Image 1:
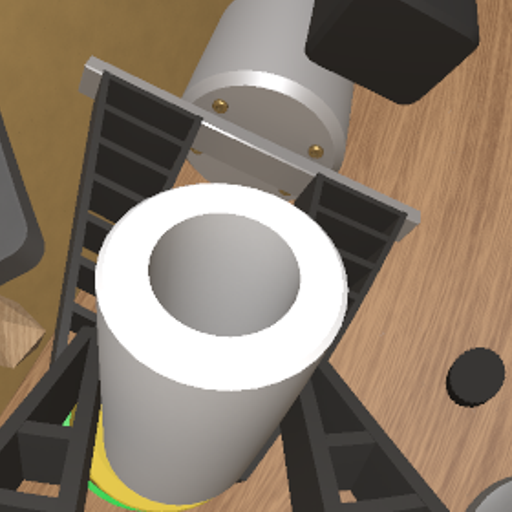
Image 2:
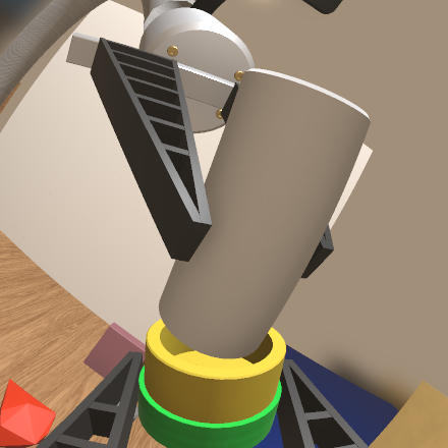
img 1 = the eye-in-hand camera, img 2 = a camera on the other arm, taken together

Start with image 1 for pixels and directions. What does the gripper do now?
Swing the grasped component's back end 9 deg right and 18 deg down in the image, pivoting on its leading end. Move the grasped component 1.1 mm left and 2.0 mm up in the image. Then slide it straight in.
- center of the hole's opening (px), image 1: (167, 427)
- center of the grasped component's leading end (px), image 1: (179, 436)
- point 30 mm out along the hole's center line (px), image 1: (213, 424)
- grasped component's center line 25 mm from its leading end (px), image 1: (193, 389)
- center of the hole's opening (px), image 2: (216, 337)
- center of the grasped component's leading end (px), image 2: (211, 318)
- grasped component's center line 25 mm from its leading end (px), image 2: (250, 237)
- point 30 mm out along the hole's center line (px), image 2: (228, 228)
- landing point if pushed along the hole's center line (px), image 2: (209, 335)
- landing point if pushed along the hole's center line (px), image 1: (172, 436)

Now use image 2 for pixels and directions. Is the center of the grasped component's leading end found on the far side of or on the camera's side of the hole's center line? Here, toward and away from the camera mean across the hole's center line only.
far side
